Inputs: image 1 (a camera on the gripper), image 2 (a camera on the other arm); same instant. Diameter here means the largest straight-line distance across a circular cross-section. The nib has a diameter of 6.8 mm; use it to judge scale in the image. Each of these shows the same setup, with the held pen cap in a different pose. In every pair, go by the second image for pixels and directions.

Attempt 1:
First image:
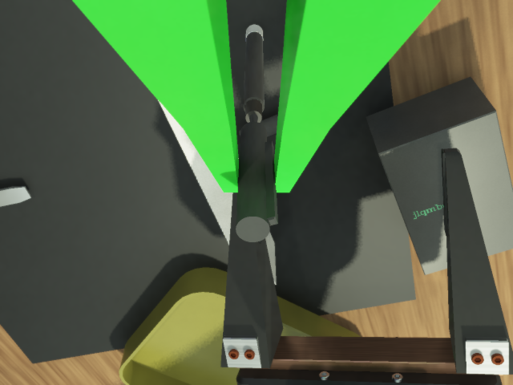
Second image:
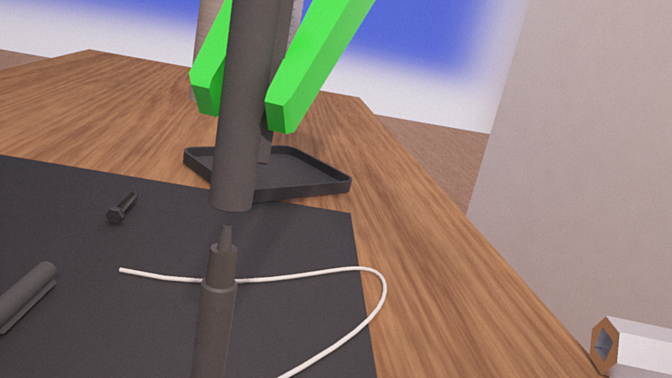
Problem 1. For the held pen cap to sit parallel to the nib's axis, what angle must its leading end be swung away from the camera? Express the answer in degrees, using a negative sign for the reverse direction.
0
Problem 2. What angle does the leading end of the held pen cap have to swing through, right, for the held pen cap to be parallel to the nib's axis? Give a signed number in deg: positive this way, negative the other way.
0
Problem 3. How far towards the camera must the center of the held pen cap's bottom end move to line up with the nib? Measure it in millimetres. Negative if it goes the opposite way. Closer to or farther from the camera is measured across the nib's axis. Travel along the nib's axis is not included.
0.0
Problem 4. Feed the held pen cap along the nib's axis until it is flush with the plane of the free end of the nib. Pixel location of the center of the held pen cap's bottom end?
(227, 226)
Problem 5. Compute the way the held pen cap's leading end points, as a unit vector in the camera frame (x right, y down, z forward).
[-0.19, 0.93, 0.32]

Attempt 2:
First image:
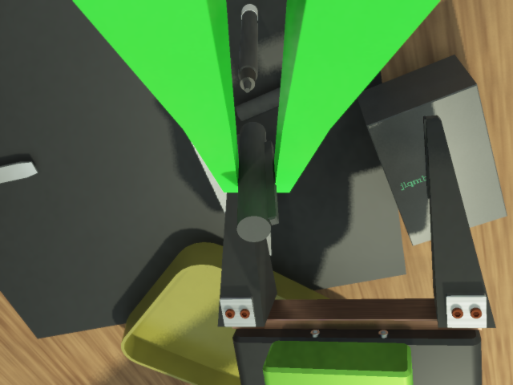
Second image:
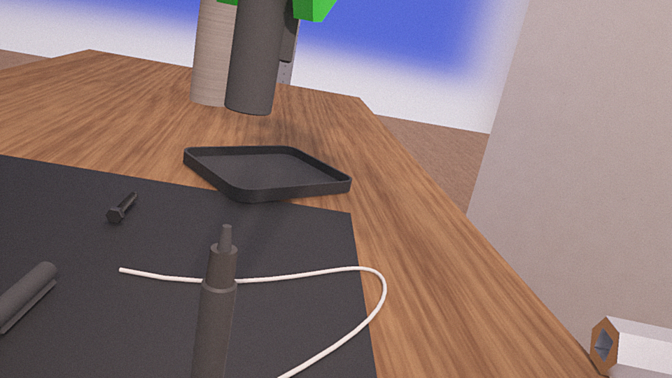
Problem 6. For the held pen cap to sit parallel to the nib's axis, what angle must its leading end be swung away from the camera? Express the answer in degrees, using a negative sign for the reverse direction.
0
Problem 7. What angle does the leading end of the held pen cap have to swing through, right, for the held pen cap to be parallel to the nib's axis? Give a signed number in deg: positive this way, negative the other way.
1
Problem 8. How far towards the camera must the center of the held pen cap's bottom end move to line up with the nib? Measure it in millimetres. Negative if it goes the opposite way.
-3.9
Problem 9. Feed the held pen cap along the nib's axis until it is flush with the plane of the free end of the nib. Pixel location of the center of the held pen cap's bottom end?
(230, 233)
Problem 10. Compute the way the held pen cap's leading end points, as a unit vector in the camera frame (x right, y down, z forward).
[-0.20, 0.93, 0.32]

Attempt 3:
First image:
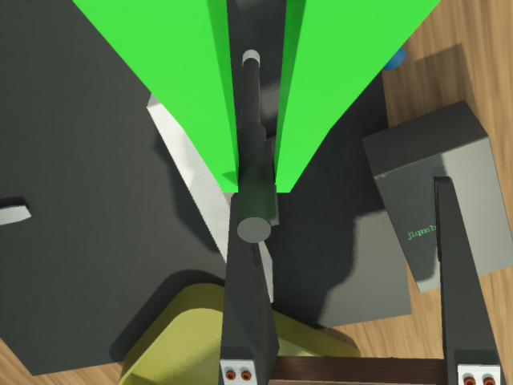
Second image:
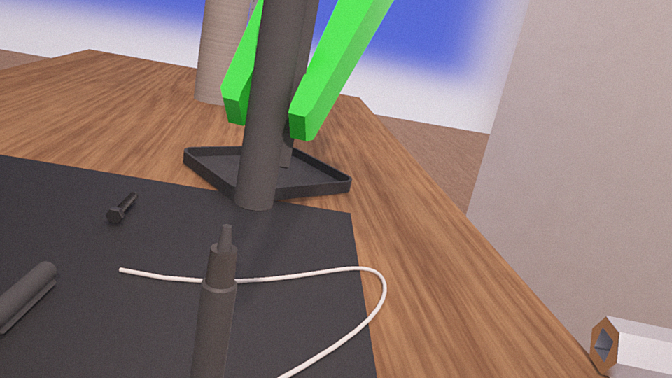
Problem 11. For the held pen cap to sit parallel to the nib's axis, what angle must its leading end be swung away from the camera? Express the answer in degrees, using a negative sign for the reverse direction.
-1
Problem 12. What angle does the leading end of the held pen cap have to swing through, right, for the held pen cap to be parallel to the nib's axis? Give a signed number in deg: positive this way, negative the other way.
1
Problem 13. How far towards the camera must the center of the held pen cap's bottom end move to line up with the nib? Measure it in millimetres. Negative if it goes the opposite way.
10.9
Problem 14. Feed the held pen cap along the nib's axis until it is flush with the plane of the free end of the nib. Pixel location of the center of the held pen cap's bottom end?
(252, 210)
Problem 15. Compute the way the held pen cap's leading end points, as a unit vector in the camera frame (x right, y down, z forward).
[-0.20, 0.92, 0.33]

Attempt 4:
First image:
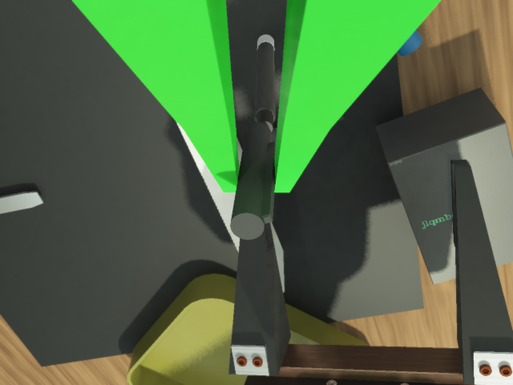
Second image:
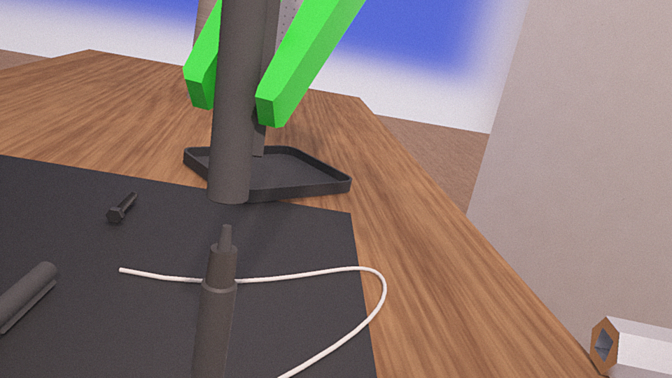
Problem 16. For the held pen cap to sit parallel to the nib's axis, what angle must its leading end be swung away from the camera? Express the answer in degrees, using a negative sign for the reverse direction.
2
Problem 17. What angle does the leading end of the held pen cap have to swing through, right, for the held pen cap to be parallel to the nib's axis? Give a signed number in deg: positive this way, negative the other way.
-2
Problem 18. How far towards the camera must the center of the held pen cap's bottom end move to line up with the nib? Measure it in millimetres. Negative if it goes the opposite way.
4.2
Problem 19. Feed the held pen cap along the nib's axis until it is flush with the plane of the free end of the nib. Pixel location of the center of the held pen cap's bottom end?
(224, 218)
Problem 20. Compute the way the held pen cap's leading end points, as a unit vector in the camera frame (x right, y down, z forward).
[-0.15, 0.94, 0.29]

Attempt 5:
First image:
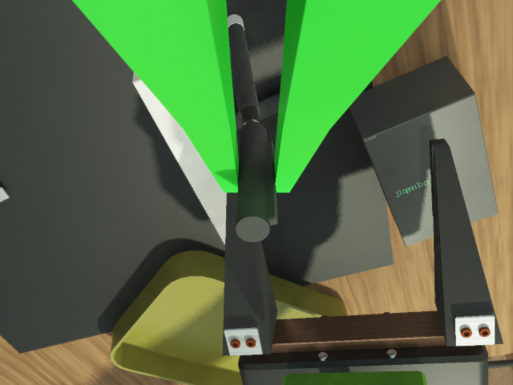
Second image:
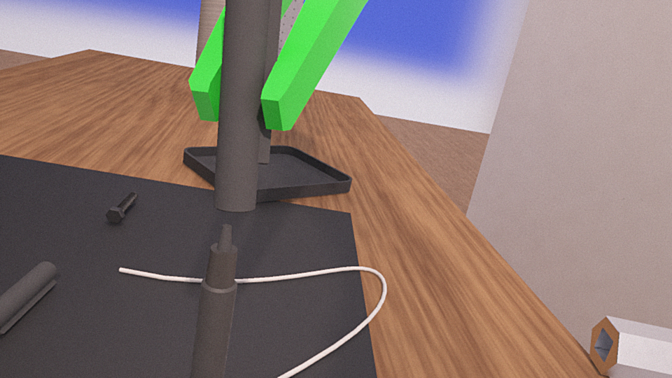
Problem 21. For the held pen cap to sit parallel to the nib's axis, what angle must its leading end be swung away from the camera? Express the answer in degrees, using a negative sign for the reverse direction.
7
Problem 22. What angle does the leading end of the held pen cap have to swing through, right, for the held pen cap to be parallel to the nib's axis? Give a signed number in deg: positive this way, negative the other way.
-4
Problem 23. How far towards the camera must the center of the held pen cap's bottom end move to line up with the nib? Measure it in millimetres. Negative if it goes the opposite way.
3.2
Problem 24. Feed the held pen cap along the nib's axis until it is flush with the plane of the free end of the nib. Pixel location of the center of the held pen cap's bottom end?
(232, 220)
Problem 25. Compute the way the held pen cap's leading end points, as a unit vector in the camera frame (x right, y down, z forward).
[-0.11, 0.97, 0.21]

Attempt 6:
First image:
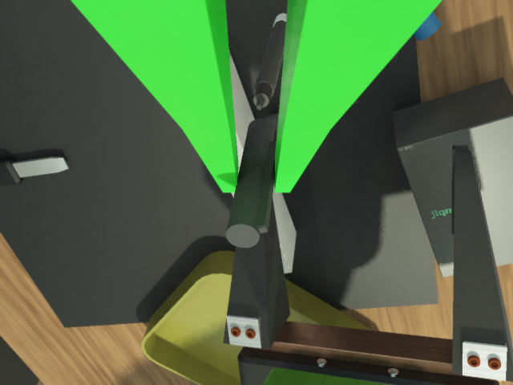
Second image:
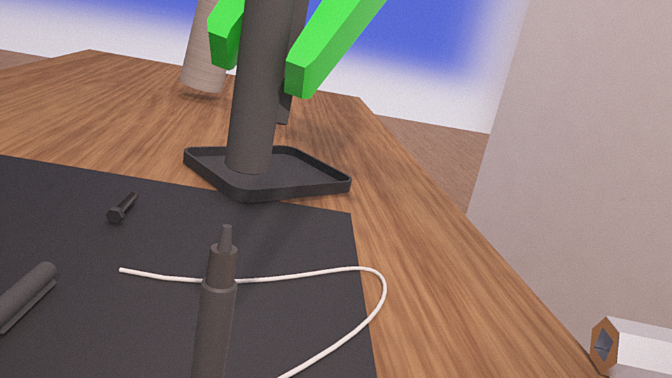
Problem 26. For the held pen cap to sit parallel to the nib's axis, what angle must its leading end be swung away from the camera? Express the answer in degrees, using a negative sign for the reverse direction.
-5
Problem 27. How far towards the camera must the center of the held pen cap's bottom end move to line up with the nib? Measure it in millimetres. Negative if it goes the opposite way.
-1.6
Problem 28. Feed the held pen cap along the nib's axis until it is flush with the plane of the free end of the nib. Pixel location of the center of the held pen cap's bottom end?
(237, 230)
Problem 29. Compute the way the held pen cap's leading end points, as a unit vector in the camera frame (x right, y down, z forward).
[-0.20, 0.90, 0.39]
